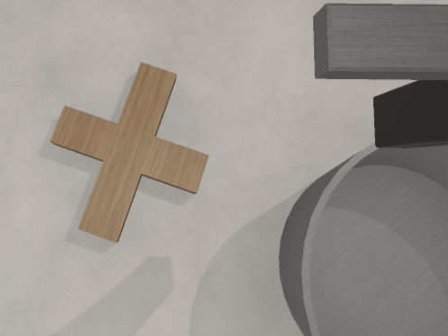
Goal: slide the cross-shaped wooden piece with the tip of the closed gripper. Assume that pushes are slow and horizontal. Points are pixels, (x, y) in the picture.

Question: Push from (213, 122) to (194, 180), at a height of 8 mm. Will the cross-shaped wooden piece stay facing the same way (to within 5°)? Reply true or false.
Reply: false
